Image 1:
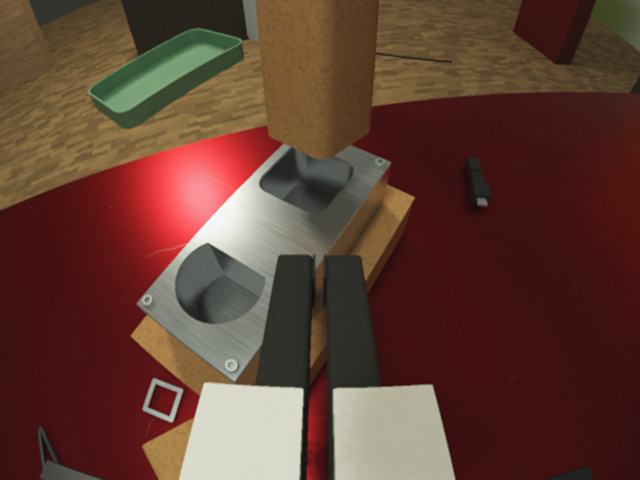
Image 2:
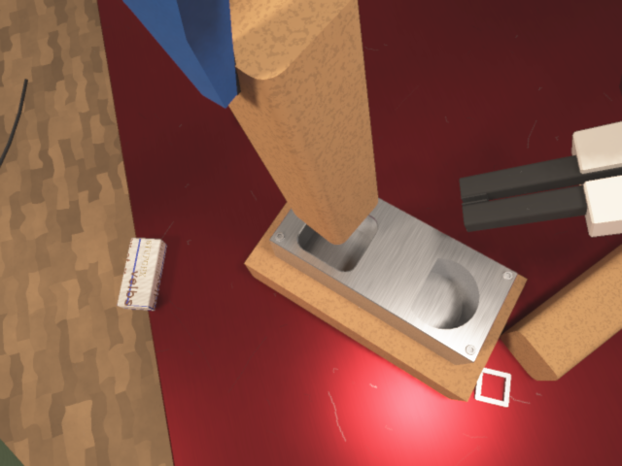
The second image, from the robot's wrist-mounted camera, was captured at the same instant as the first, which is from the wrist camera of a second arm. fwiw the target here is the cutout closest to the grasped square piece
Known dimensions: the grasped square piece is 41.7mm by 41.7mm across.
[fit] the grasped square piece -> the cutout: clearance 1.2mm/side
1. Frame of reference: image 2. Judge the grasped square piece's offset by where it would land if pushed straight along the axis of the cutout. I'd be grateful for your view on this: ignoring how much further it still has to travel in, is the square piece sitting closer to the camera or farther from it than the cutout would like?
farther
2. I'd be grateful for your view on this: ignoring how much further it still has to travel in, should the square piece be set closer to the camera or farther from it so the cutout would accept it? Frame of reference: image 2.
closer
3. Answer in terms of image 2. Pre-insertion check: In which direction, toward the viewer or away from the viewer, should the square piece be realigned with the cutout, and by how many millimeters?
Toward the viewer, 7 mm
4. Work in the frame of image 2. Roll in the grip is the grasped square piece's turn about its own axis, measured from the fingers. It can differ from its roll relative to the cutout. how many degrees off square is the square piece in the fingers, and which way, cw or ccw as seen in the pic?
10° cw
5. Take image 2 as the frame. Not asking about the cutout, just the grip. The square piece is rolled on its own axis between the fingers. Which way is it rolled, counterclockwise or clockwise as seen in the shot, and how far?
Clockwise, 10°
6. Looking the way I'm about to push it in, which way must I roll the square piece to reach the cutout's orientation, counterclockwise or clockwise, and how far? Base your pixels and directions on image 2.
Counterclockwise, 9°.
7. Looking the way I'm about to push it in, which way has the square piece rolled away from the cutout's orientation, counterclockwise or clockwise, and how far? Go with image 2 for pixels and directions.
Clockwise, 9°.
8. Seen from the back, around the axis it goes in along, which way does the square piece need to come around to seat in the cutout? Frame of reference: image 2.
Counterclockwise
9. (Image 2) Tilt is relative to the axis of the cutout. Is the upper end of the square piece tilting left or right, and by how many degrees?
Left, 9 degrees
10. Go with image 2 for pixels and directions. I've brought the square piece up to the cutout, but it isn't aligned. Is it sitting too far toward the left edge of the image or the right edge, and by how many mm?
The left edge, 3 mm
